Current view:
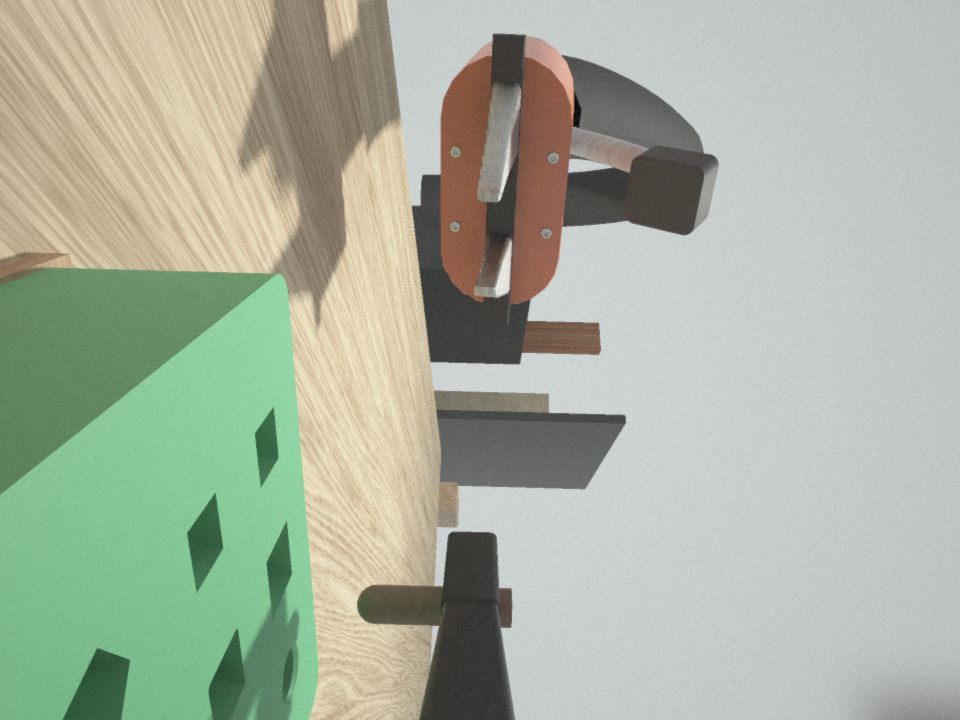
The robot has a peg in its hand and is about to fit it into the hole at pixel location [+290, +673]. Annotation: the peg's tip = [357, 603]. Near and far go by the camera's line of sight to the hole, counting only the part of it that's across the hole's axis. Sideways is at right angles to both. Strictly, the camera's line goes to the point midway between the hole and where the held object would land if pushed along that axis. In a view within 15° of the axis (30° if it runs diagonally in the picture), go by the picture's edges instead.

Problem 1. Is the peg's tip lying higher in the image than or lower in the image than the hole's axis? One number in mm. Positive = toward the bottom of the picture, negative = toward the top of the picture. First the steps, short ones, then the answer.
Tip at [357, 603], hole at [290, 673]
Gap along the axis ≈ 10.2 mm
Pushed straight in, it lands at [304, 602]
Its miss has a component of 72.3 px toward the top of the picture
Scale that way ≈ 5.83 px/mm
Offset = 72.3 / 5.83 = 12.4 mm
So: -12.4

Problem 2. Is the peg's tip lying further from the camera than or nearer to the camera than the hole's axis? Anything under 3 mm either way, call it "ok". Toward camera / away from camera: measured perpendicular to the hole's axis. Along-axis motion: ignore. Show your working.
Tip at [357, 603], hole at [290, 673]
Gap along the axis ≈ 10.2 mm
Pushed straight in, it lands at [304, 602]
Its miss has a component of 5.0 px further from the camera
Scale that way ≈ 1.29 px/mm
Offset = 5.0 / 1.29 = 3.9 mm
So: Further
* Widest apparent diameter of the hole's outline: 54 px
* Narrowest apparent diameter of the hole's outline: 12 px
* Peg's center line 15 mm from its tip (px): [434, 605]
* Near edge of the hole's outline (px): [284, 674]
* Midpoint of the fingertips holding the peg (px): [470, 588]
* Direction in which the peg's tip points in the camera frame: [-1.00, -0.03, 0.00]
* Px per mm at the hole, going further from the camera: 1.4
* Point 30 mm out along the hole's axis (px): [456, 678]
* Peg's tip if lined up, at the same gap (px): [347, 675]
